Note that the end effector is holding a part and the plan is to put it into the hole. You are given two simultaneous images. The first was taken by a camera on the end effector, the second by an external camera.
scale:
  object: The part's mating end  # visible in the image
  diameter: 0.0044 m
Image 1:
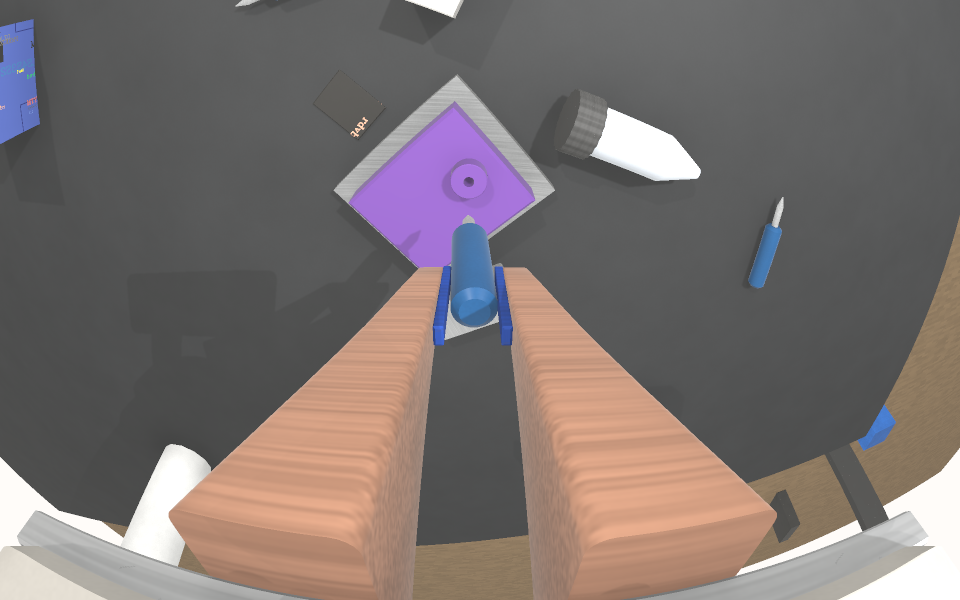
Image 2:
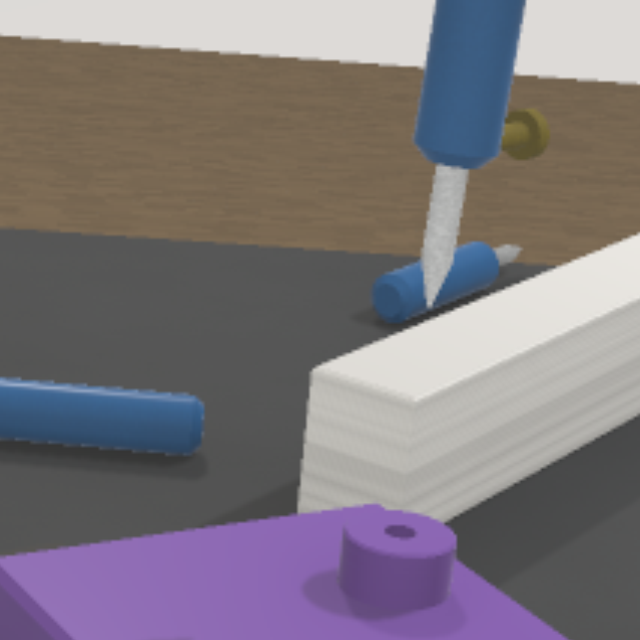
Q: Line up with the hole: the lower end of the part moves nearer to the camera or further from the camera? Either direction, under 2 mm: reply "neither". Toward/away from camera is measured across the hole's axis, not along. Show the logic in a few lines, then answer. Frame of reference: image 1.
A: Image 1: tip at (468, 215), hole at (468, 182)
Image 2: tip at (429, 305), hole at (400, 531)
Let g be the gap along the axis, d the offset away from image 1's camera, and s the offset to the right in image 1
s ≈ 0.2 mm
In image 1 it looks 12.5 mm out along the axis: 0.35 g + 0.94 d = 12.5
In image 2 it looks 31.2 mm out along the axis: 0.92 g - 0.39 d - 0.05 s = 31.2
Solving: g = 34.2 mm, d = 0.6 mm
Answer: neither
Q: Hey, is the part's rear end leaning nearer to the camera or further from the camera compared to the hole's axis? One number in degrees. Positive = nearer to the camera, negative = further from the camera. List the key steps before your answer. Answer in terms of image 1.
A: If it were straight, the part would be seen about 25° from end-on
It's seen about 21° from end-on
Its rear end leans 25 - 21 = 4° nearer to the camera, so its tip points further from the camera
Answer: 4
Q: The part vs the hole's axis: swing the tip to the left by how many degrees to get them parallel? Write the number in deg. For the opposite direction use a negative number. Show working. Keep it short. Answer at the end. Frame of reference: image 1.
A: Tip at (468, 215)
50 mm back along its center line: (472, 281)
If it were straight, that would be at (466, 292)
The difference has a component of 6.2 px to the right
At about 3.69 px/mm, that's 6.2 / 3.69 = 1.7 mm
Its rear end leans asin(1.7 / 50) = 2° that way, so its tip points to the left
Answer: -2
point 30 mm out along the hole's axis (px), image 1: (467, 209)
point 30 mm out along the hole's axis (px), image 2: (425, 333)
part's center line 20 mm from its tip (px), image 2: (453, 161)
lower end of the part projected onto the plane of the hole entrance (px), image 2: (400, 533)
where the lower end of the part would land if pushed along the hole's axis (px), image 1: (469, 183)
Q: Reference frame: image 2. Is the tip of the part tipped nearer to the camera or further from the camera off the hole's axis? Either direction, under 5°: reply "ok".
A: ok
